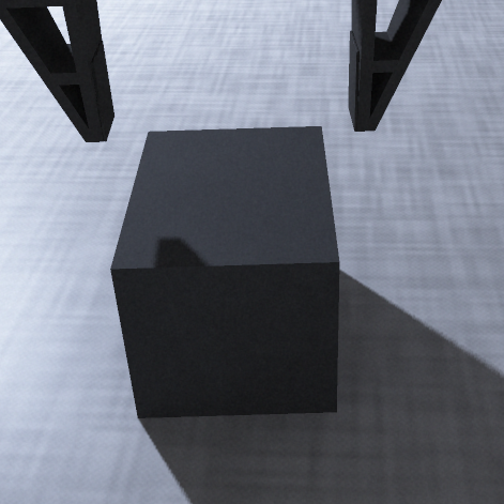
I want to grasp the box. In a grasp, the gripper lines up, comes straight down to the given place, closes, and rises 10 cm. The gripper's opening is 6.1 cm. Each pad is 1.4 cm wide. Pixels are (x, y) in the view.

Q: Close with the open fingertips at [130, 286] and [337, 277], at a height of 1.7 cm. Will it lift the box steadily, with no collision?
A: Yes.
